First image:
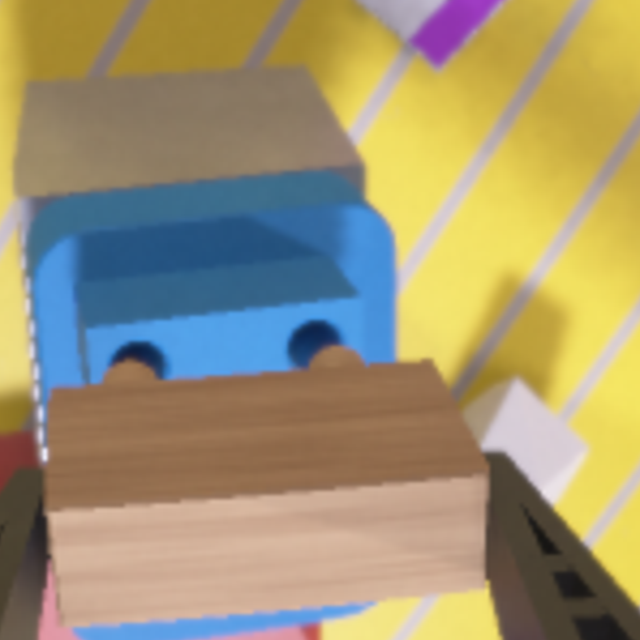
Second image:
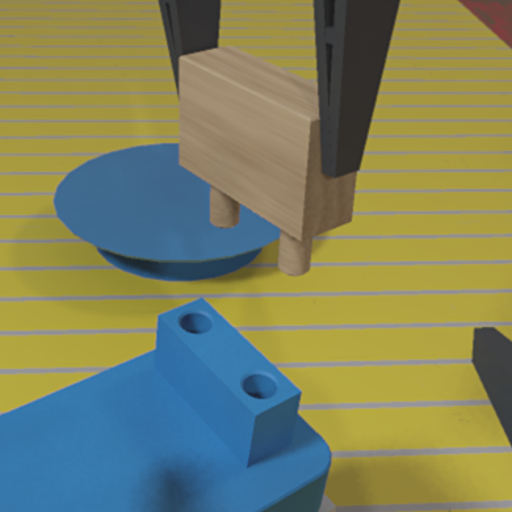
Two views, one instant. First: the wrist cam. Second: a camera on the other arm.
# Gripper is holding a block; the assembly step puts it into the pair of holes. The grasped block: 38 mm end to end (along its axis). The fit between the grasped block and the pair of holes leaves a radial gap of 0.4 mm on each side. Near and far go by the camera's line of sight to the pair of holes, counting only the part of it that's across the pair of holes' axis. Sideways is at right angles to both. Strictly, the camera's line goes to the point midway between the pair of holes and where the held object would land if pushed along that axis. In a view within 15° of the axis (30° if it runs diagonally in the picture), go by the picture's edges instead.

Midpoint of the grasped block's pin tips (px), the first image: [233, 377]
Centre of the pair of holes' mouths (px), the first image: [228, 357]
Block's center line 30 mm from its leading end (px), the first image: [263, 508]
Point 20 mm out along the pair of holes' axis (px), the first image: [261, 423]
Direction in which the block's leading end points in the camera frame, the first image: [-0.11, -0.35, 0.93]
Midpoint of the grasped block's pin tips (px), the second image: [257, 244]
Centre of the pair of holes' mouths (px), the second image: [226, 351]
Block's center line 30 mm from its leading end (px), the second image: [264, 117]
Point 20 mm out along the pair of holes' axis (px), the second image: [236, 282]
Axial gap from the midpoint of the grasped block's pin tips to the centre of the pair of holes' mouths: 24 mm
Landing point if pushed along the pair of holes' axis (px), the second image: [245, 328]
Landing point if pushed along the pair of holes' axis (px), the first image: [194, 301]
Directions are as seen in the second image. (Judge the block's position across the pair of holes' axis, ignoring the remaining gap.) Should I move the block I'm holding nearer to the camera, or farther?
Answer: I should move it nearer.
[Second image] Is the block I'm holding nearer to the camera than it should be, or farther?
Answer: It's farther than it should be.
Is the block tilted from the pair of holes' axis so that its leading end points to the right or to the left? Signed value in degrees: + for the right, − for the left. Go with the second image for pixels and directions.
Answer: 5
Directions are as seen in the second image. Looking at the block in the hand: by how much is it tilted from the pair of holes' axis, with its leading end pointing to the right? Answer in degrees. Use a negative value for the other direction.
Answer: 5
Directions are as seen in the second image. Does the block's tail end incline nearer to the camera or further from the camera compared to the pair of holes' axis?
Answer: Further
